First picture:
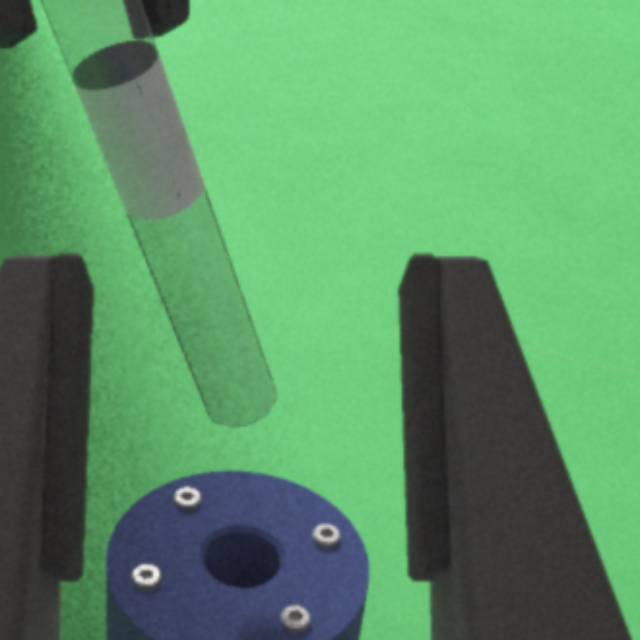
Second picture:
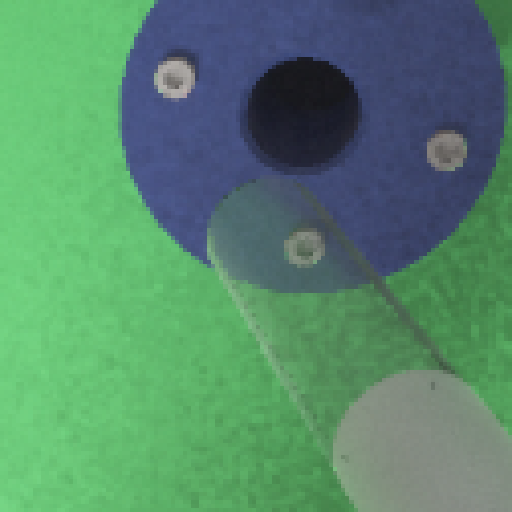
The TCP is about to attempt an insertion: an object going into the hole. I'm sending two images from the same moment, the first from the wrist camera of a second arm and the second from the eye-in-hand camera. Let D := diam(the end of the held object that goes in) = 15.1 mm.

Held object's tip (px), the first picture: [242, 403]
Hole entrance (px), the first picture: [242, 555]
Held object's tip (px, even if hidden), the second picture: [263, 230]
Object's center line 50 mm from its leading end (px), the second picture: [397, 422]
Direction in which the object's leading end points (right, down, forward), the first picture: [0.26, 0.73, 0.63]
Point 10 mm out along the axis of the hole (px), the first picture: [245, 522]
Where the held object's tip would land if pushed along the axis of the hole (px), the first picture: [233, 526]

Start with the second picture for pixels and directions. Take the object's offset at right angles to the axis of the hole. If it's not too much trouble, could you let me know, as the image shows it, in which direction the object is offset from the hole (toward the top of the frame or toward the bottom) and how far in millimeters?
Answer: Toward the bottom of the frame, 8 mm

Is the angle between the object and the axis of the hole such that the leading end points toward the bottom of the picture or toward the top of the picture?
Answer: Up

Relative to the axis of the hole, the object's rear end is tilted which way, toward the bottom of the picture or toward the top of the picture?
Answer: Down

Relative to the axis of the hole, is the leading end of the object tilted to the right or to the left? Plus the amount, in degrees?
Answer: Left, 17.2°
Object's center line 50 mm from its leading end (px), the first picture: [169, 209]
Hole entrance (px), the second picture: [303, 113]
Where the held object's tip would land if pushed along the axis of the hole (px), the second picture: [278, 168]

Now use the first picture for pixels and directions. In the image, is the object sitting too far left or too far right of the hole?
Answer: Left
